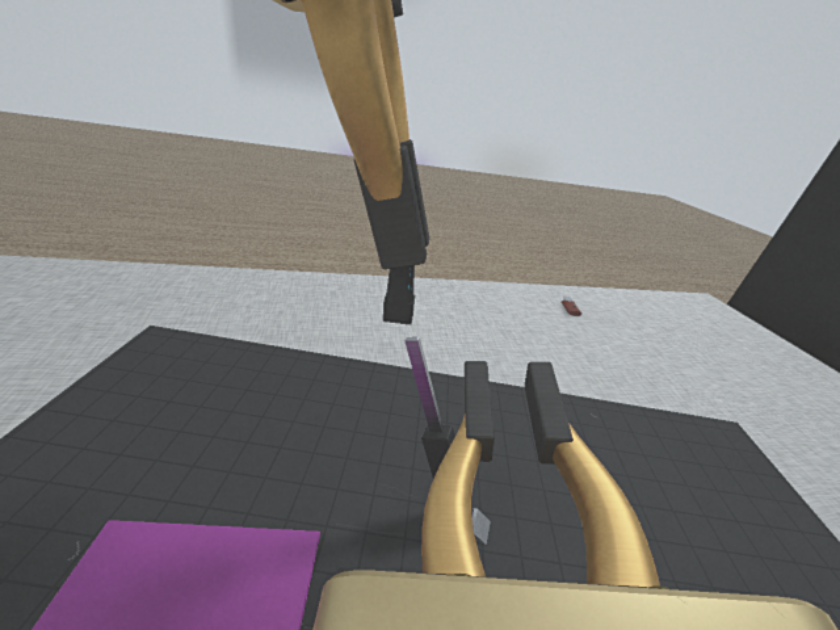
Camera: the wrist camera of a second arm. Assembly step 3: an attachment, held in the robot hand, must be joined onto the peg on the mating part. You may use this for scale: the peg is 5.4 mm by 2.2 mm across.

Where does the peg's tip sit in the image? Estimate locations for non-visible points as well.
(411, 337)
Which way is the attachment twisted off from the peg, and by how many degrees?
Counterclockwise, 14°
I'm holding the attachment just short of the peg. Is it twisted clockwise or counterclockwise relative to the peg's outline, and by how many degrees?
Counterclockwise, 14 degrees.
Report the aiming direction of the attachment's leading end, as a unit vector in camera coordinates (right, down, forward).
[-0.10, 0.85, 0.52]
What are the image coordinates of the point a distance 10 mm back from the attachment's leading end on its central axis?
(400, 293)
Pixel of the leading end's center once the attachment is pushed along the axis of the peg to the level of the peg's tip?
(403, 339)
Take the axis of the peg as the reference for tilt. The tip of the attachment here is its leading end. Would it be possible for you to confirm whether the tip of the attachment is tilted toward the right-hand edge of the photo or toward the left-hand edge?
It is tilted toward the left-hand edge.
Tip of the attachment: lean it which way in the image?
Right
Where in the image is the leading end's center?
(398, 318)
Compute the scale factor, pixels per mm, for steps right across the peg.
2.7
